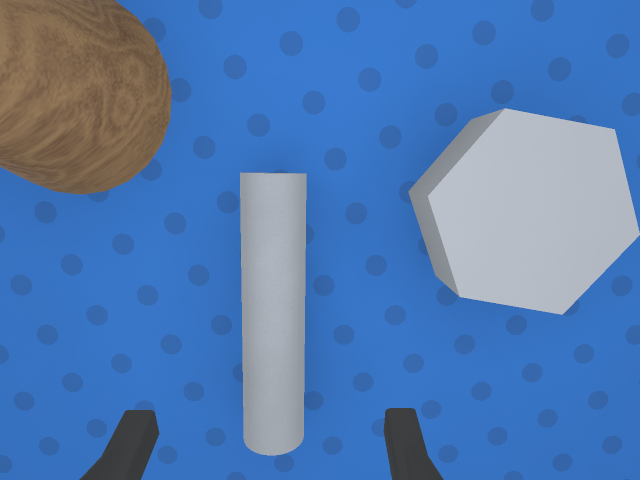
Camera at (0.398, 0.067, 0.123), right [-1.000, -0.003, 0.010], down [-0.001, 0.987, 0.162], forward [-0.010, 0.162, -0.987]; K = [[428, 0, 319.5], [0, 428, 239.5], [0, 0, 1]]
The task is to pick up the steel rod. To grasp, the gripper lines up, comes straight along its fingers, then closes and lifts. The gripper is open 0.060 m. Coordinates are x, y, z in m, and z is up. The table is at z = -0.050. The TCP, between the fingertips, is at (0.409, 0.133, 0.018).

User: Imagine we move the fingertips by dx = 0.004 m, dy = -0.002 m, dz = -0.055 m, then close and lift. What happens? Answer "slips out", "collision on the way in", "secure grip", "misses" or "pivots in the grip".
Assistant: secure grip

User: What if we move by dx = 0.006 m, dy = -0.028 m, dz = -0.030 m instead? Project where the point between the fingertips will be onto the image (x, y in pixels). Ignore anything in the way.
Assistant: (260, 287)

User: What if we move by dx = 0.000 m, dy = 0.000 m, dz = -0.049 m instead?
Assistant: (284, 346)

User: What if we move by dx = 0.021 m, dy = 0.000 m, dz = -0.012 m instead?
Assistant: (201, 398)

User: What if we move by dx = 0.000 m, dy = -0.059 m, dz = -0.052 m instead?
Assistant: (283, 189)

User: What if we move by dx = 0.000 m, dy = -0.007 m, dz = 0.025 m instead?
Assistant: (258, 461)
